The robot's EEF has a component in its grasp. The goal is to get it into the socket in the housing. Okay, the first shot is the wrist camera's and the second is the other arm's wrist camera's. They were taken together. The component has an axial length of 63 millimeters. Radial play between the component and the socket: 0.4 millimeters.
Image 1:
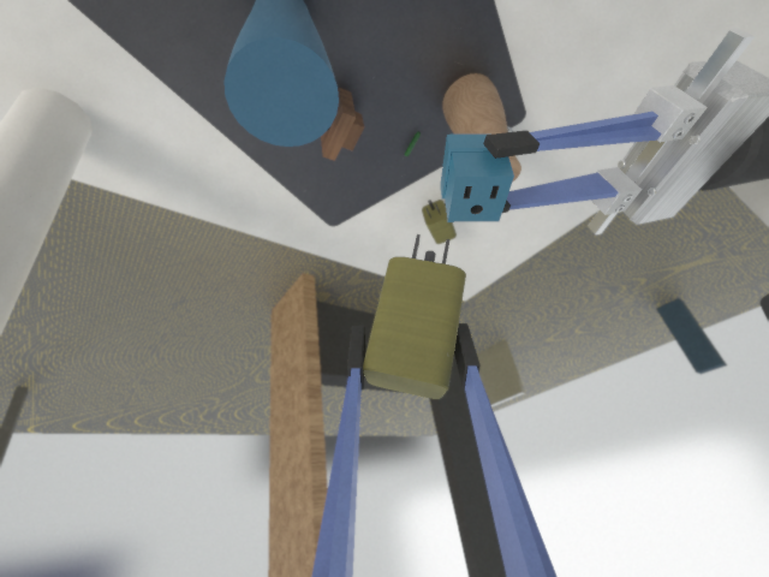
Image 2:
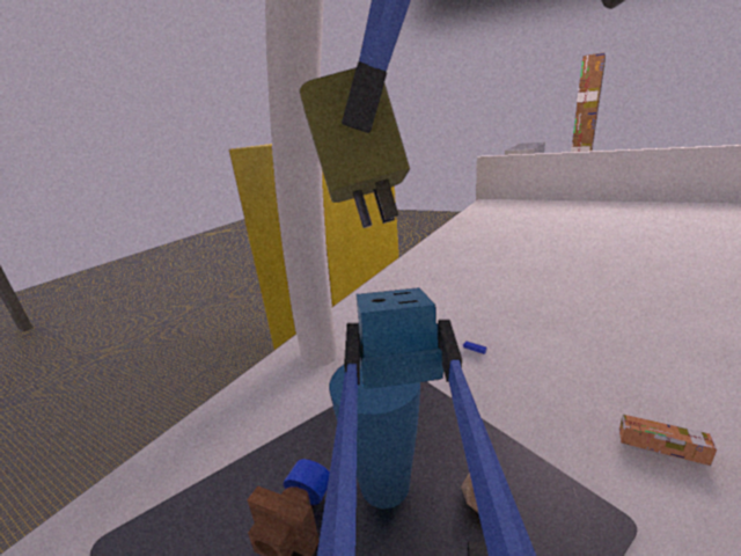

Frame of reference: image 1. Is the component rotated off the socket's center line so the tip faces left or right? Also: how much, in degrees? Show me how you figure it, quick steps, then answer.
Tip at (431, 246)
50 mm back along its center line: (410, 354)
If it were straight, that would be at (440, 348)
The difference has a component of 33.1 px left
At about 2.6 px/mm, that's 33.1 / 2.6 = 12.7 mm
Its back end leans asin(12.7 / 50) = 15° that way, so its tip points right
So: right, 15°
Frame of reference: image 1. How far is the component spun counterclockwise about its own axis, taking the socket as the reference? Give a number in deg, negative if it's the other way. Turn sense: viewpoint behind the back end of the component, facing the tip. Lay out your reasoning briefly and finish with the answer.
Across its tip, its midline runs from (416, 243) to (447, 248)
Matched to the socket, that would run from (416, 243) to (447, 248)
So it's rolled about 0°
So: 0
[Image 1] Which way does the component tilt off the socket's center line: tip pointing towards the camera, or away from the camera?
towards
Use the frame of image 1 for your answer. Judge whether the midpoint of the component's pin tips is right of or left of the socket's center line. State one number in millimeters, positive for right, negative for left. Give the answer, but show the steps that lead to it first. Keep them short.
Tip at (431, 246), socket at (478, 200)
Gap along the axis ≈ 29.1 mm
Pushed straight in, it lands at (428, 200)
Its miss has a component of 50.3 px left
Scale that way ≈ 2.1 px/mm
Offset = 50.3 / 2.1 = 24.0 mm
So: -24.0
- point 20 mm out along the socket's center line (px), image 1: (484, 230)
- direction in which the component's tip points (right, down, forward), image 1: [0.22, -0.90, 0.37]
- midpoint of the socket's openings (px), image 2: (392, 298)
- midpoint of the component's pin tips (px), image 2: (380, 223)
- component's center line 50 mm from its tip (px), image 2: (348, 117)
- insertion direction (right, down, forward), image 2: [0.08, 0.97, 0.24]
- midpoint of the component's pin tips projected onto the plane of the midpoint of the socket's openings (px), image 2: (384, 284)
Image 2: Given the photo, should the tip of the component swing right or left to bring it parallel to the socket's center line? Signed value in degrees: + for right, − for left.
-13
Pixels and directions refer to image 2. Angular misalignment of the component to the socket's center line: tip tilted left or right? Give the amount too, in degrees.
right, 13°
